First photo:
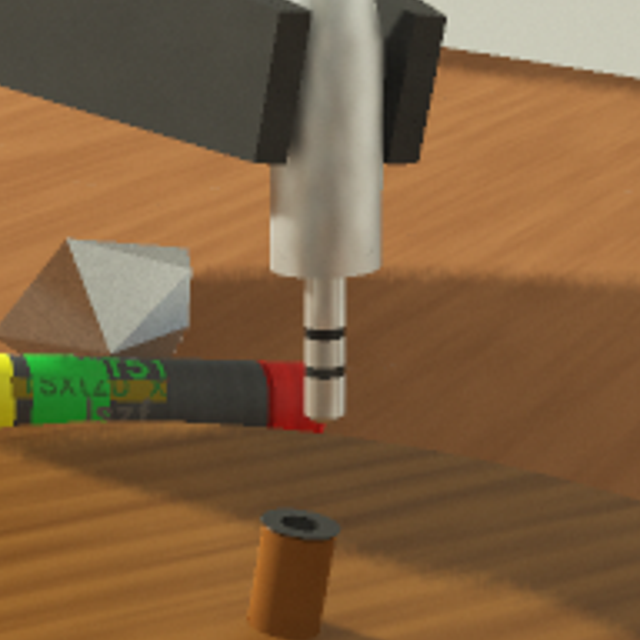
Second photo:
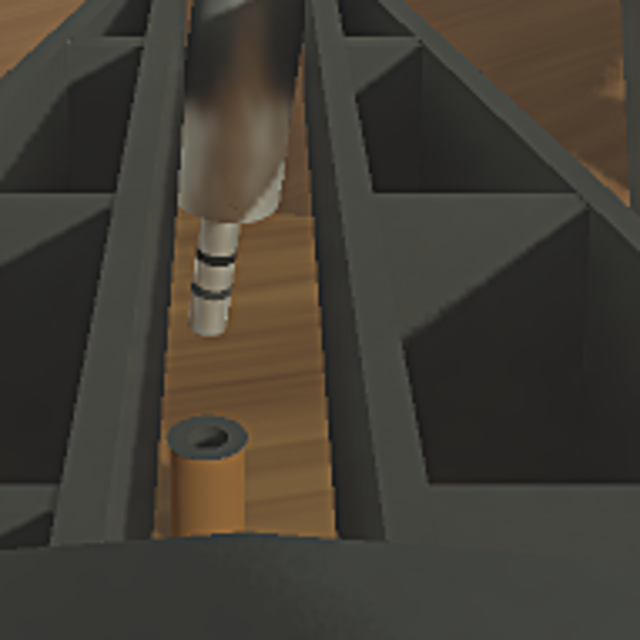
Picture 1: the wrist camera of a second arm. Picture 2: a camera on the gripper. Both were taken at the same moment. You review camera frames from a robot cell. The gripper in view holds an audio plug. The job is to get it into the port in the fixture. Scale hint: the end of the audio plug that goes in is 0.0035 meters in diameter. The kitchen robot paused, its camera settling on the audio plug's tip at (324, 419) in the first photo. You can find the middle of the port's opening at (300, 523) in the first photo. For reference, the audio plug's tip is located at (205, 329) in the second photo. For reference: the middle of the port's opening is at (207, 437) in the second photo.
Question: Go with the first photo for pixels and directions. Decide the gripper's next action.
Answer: Tilt the audio plug's tail end 9° right, pivoting on its lower end. Move the audio plug 0.5 mm left and 0.7 mm to the far side. Then guide it straight in.
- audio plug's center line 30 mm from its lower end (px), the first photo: (326, 82)
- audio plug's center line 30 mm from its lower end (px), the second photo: (246, 29)
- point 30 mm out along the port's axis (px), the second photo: (205, 131)
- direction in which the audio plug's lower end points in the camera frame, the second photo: [-0.12, 0.93, 0.36]
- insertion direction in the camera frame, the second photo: [0.00, 0.96, 0.27]
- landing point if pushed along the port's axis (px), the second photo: (206, 432)
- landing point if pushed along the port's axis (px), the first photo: (306, 527)
